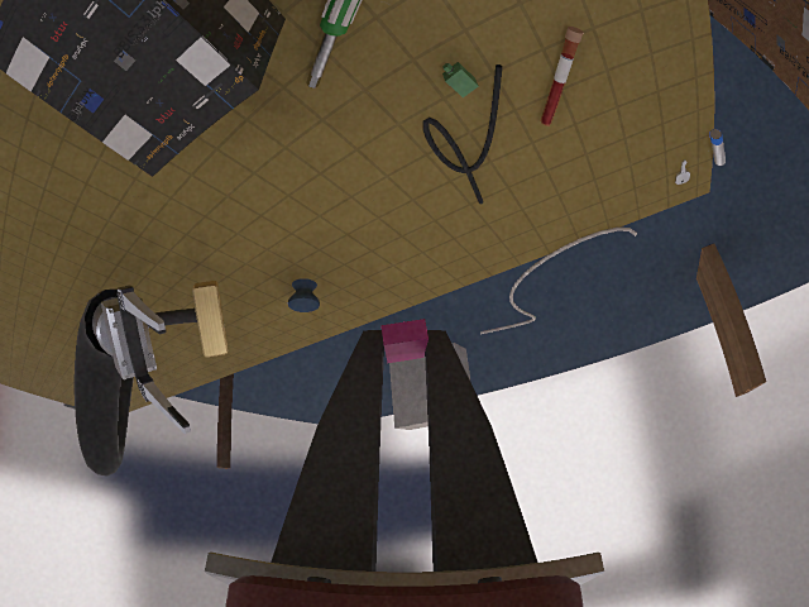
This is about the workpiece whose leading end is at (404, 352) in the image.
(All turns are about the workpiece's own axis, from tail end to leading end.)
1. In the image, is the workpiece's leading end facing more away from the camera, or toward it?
Away

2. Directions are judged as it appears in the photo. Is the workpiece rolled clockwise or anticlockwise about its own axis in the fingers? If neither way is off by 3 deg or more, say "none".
Anticlockwise

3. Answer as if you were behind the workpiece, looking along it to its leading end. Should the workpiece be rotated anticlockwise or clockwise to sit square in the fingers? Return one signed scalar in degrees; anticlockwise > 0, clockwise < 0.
-9
